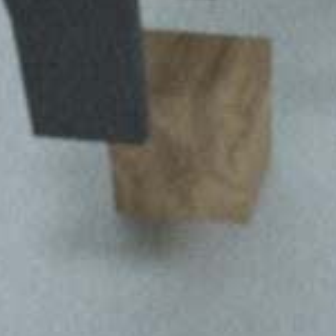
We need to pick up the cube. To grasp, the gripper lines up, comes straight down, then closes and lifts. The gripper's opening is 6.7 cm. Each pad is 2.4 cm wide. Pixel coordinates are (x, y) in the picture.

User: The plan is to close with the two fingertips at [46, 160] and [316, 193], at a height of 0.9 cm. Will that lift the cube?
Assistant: Yes.
